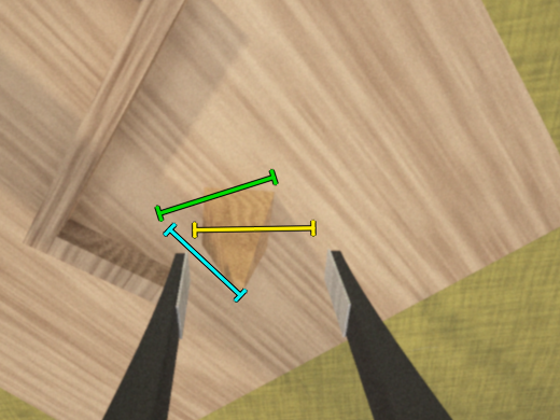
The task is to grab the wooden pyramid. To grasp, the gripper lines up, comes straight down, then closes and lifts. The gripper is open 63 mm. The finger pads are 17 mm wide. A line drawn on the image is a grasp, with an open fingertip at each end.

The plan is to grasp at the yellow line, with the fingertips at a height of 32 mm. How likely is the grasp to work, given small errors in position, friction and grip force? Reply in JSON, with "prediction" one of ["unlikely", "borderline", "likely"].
{"prediction": "likely"}
